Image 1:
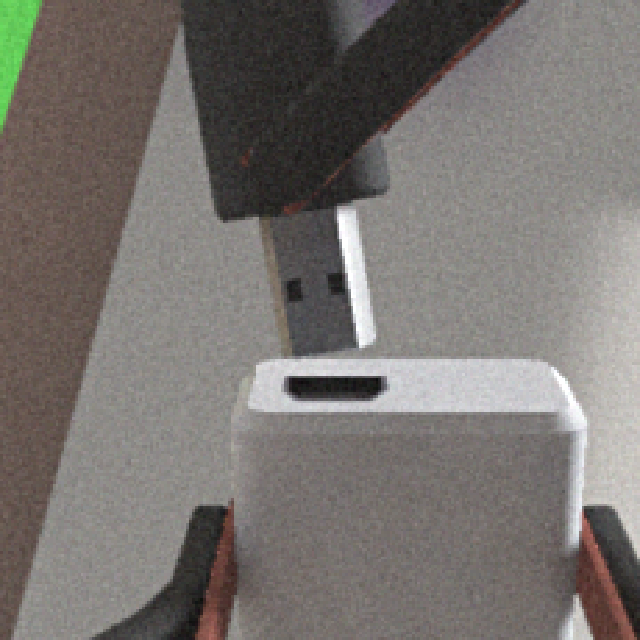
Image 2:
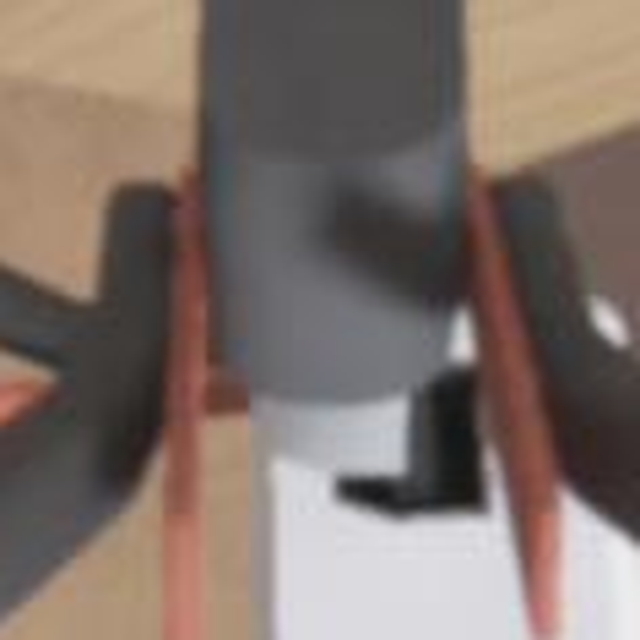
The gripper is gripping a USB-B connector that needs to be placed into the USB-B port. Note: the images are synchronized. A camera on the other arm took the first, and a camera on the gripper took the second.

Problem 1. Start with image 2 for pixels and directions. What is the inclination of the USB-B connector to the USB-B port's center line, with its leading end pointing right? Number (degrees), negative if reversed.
-9
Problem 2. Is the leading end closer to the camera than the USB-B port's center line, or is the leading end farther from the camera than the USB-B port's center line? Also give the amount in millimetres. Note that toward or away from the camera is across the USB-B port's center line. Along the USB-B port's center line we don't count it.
1.3 mm farther
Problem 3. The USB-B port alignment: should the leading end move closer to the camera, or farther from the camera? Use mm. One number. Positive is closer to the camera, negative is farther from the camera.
1.3
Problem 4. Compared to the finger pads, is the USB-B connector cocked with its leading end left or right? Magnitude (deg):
1° right
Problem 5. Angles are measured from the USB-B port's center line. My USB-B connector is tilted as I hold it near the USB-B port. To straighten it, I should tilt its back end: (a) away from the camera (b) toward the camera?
b
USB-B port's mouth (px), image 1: (335, 388)
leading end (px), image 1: (329, 350)
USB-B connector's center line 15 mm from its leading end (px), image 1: (298, 171)
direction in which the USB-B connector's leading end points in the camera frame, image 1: [0.16, 0.95, 0.26]
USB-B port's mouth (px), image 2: (409, 440)
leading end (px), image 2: (333, 408)
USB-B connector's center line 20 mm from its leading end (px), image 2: (332, 188)
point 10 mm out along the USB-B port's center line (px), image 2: (390, 371)
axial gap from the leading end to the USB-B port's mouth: 4.3 mm
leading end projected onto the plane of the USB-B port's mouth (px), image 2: (343, 437)
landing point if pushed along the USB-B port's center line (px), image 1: (329, 399)
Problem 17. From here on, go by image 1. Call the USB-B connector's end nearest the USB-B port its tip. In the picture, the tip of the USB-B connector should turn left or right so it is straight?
left
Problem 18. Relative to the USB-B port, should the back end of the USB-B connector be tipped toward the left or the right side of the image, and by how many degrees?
Toward the right side, 9 degrees
